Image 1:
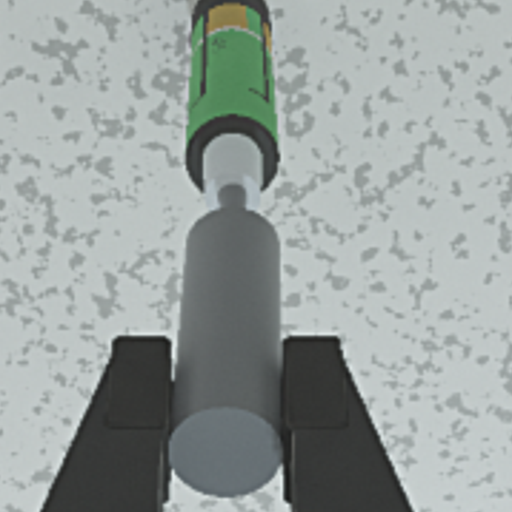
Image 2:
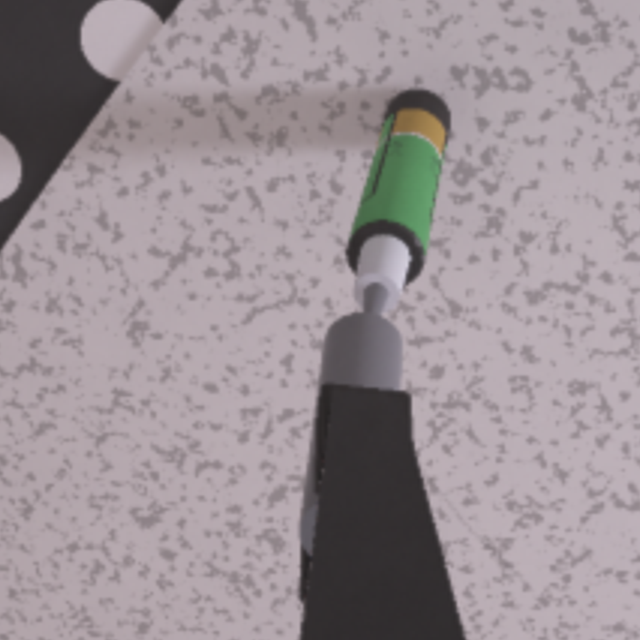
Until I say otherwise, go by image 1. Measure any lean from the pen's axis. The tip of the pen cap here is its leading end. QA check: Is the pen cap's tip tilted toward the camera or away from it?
The tip is tilted 4° toward the camera.
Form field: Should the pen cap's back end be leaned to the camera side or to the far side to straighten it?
The back end should be leaned 4° to the camera side.
